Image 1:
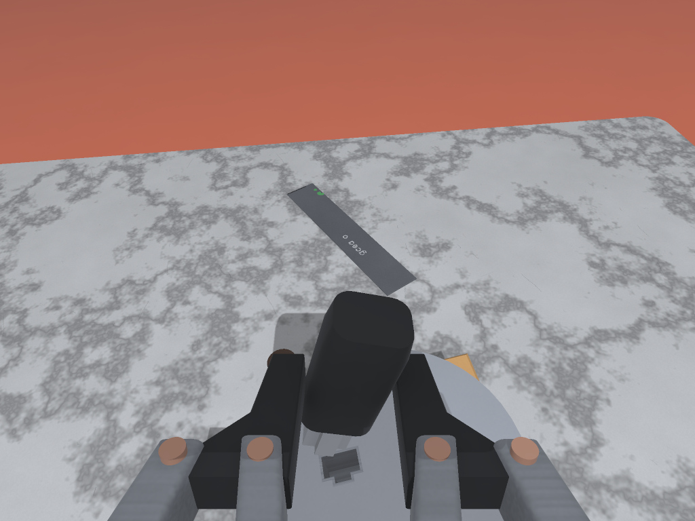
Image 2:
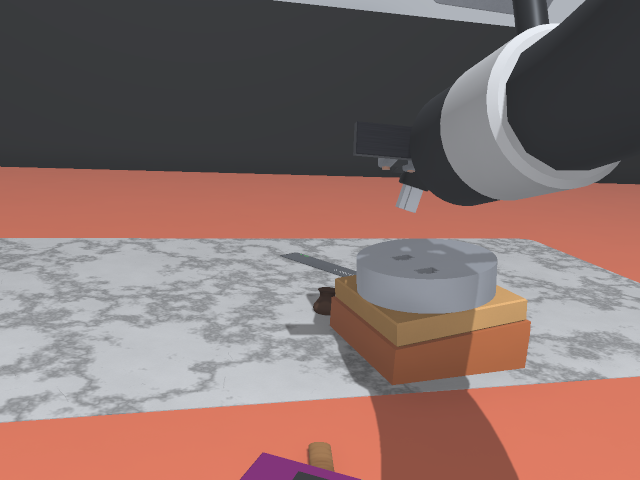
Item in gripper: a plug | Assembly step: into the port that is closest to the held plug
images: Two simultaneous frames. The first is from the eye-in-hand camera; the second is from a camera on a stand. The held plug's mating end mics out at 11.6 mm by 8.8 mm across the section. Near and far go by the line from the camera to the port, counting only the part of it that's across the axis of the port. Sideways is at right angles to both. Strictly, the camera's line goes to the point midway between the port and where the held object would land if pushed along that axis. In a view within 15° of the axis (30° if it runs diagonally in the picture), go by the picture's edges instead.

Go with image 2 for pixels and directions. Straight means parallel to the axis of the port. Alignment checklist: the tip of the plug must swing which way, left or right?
right
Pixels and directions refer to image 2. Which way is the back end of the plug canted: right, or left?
It's canted right.
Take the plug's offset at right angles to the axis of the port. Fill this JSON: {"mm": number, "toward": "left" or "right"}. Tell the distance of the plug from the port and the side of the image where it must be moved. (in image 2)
{"mm": 2, "toward": "left"}
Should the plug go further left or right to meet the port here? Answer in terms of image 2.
left
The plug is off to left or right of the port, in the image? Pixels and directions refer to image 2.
Right
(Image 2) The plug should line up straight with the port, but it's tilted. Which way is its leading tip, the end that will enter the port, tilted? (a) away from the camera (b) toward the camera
b
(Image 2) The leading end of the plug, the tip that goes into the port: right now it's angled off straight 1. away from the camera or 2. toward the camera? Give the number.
2
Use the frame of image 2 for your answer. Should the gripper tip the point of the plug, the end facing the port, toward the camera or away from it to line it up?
Away from it
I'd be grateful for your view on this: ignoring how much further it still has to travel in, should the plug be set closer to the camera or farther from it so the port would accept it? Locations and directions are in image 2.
farther
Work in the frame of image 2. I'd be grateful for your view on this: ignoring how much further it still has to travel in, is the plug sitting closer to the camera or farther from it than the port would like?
closer
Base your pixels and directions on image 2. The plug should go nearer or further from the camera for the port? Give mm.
Further, 3 mm.
